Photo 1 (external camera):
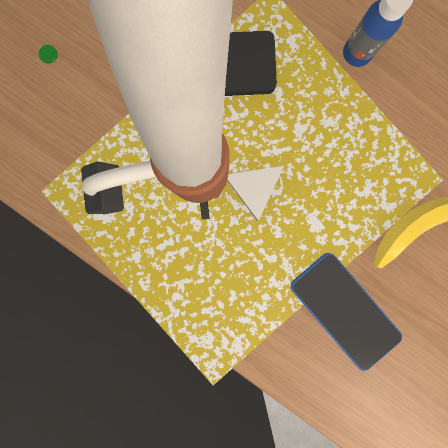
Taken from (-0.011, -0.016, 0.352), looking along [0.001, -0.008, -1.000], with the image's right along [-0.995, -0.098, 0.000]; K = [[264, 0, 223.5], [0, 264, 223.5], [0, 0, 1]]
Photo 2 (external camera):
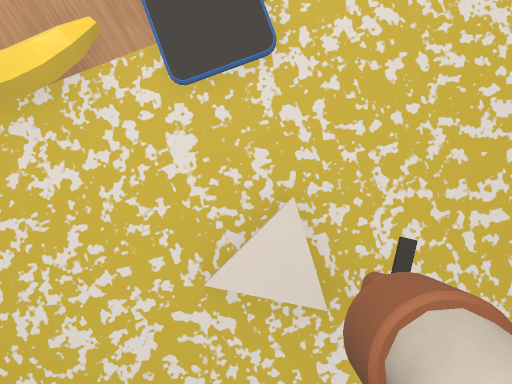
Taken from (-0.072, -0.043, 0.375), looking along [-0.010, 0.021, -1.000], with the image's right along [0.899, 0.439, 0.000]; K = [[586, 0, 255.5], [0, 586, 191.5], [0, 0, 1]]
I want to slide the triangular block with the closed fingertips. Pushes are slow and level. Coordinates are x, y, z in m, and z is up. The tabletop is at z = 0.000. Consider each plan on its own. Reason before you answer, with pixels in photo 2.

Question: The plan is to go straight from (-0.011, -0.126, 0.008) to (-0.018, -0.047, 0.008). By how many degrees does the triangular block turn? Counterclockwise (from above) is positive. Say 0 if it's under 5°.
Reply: Center of mass: (274, 263)
Path: (285, 369) to (331, 250)
Looking along the push, its line passes 0.030 m right of the center of mass.
Pushing on the right turns it counterclockwise.
Answer: 46

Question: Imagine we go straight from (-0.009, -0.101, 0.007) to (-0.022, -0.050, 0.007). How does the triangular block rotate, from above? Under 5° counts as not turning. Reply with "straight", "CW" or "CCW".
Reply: Center of mass: (274, 263)
Path: (306, 333) to (323, 250)
Looking along the push, its line passes 0.028 m right of the center of mass.
Pushing on the right turns it counterclockwise.
Answer: CCW

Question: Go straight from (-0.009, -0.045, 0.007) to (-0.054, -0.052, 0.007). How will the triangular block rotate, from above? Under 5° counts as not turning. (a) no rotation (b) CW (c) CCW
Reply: Center of mass: (274, 263)
Path: (344, 252) to (275, 231)
Looking along the push, its line passes 0.019 m right of the center of mass.
Pushing on the right turns it counterclockwise.
Answer: c
